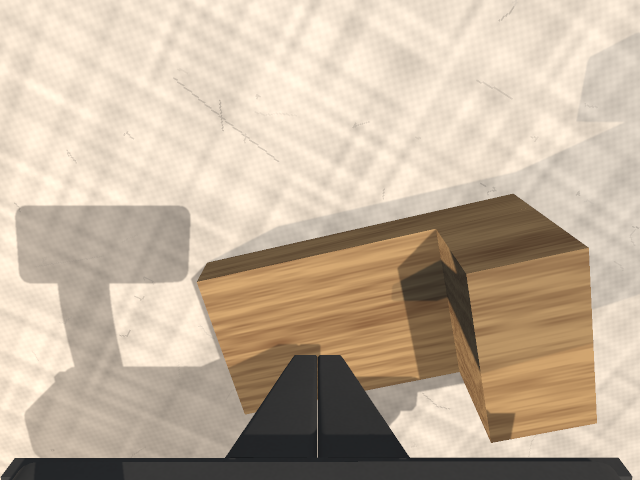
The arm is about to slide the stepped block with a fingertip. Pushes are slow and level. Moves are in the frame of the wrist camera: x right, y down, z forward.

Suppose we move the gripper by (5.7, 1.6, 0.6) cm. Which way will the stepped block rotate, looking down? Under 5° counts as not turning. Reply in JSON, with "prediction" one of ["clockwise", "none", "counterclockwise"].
{"prediction": "counterclockwise"}

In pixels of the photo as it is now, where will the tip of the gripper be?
(497, 407)

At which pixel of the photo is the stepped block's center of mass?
(420, 312)

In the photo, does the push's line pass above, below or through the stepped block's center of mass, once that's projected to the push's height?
Below it
